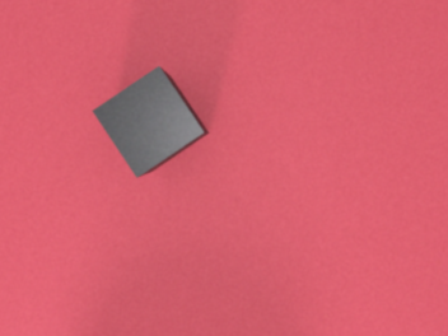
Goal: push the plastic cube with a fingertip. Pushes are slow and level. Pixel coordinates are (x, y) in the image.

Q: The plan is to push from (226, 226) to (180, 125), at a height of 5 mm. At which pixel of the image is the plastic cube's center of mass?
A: (155, 122)

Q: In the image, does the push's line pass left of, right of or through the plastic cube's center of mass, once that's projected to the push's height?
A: Right of it

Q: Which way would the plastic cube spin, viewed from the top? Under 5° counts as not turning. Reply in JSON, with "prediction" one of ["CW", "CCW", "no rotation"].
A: {"prediction": "CCW"}
